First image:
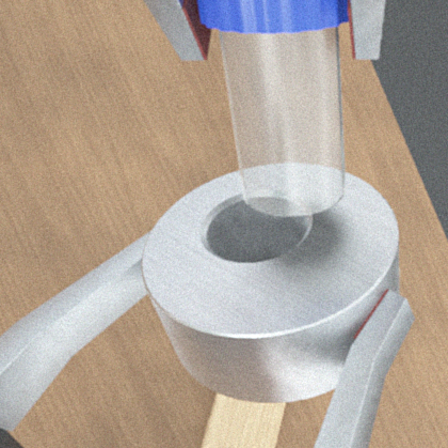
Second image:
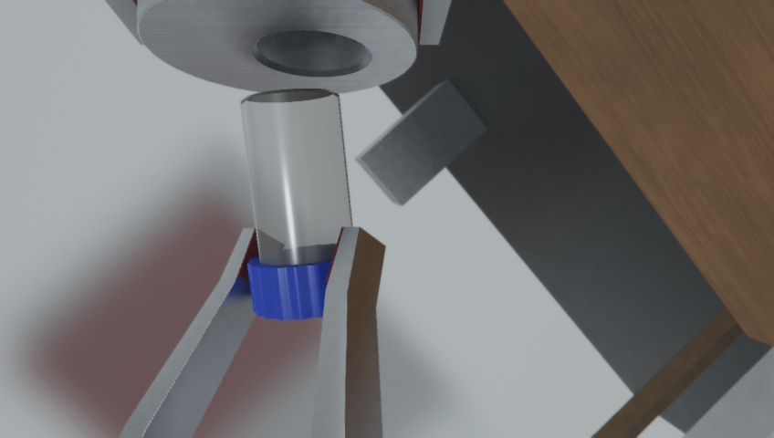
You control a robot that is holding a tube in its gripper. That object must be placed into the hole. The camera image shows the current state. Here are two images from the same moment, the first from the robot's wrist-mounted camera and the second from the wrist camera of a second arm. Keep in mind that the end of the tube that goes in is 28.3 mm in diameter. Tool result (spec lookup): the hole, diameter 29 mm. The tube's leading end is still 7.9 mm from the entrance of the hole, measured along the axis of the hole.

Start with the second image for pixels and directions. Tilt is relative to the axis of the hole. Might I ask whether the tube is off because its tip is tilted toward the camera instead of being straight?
Yes
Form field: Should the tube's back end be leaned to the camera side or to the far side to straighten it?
The back end should be leaned 9.0° to the camera side.
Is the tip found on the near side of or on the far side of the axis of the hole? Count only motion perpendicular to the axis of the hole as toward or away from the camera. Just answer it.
Far side
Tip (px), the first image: (295, 194)
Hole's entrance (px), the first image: (256, 223)
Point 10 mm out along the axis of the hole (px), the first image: (249, 196)
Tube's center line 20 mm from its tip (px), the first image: (288, 125)
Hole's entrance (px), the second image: (312, 56)
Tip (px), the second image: (290, 96)
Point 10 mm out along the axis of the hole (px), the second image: (312, 93)
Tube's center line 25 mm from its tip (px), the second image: (300, 182)
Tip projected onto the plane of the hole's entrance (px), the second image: (290, 69)
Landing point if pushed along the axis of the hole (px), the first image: (299, 216)
